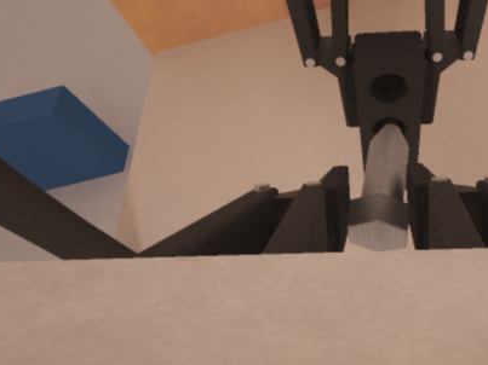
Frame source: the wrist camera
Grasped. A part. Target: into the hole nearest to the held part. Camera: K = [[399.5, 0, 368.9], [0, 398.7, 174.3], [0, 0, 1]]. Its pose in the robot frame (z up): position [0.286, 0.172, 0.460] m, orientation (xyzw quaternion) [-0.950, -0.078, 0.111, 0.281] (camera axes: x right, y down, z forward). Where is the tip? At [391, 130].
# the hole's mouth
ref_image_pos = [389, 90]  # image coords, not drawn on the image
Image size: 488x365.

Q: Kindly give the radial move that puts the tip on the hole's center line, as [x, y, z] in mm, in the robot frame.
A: [-0.2, -0.3, -3.4]

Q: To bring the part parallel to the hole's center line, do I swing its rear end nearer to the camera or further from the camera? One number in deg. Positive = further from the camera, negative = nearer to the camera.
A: 0

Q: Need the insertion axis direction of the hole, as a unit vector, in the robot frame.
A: [-0.23, 0.97, -0.06]

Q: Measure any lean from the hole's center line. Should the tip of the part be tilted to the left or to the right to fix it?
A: The tip should be tilted to the left.

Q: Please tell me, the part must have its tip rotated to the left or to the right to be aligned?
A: To the left.

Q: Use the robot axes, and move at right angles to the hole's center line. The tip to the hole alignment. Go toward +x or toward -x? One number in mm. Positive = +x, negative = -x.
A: -0.2

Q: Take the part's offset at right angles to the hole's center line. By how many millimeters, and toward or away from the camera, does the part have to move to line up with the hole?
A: 3.4 mm away from the camera.

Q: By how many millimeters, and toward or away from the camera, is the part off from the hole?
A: 3.4 mm toward the camera.

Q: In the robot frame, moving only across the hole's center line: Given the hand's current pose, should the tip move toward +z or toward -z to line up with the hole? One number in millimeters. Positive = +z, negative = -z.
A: -3.4

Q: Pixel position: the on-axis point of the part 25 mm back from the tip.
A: [385, 174]

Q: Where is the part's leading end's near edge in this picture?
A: [390, 124]

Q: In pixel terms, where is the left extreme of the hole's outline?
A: [370, 91]

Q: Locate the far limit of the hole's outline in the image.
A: [389, 104]

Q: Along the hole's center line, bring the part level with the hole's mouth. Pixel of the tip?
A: [388, 85]

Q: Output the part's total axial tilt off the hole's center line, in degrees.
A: 8
